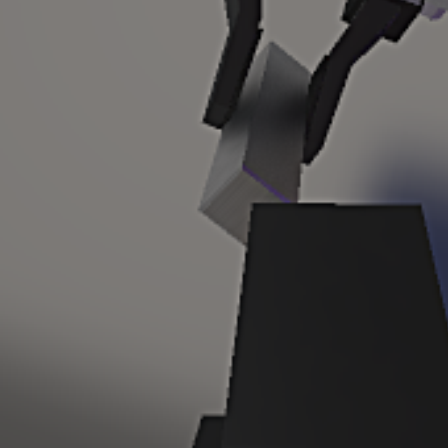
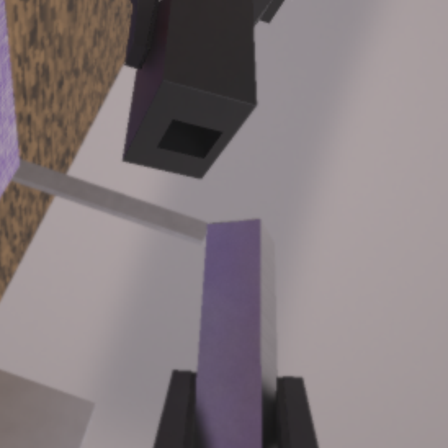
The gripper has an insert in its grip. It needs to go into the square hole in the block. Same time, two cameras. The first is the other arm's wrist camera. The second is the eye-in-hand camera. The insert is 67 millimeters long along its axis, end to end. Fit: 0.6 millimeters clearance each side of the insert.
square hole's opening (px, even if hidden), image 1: (323, 321)
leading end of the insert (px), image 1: (247, 210)
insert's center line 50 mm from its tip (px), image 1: (269, 100)
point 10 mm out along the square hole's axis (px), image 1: (323, 282)
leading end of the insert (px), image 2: (241, 231)
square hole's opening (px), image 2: (189, 139)
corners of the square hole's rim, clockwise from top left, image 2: (172, 119), (223, 132), (204, 158), (156, 147)
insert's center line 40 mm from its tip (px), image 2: (237, 412)
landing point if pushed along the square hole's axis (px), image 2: (240, 144)
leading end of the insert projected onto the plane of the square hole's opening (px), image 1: (235, 300)

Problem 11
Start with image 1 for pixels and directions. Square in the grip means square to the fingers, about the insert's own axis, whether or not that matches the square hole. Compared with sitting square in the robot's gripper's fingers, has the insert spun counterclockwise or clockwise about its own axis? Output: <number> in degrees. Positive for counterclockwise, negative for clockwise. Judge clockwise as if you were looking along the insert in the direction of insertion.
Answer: 17

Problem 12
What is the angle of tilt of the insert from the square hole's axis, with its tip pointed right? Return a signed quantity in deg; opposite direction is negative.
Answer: -2

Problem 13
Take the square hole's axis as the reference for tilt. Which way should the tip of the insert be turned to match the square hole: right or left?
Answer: Right

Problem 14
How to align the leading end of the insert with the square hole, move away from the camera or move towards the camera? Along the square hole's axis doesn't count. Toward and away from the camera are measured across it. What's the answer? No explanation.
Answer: away

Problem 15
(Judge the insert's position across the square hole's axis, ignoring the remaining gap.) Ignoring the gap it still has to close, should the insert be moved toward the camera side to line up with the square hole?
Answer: No

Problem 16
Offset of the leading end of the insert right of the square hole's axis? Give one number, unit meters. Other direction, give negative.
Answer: -0.0146

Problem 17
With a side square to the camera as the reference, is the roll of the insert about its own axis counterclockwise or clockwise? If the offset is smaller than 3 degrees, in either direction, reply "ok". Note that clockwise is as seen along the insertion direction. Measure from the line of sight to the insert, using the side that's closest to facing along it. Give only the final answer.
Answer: counterclockwise

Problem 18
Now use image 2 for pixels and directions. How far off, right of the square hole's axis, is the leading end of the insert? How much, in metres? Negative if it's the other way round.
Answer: 0.0148

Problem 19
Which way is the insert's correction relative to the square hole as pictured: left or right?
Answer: Left
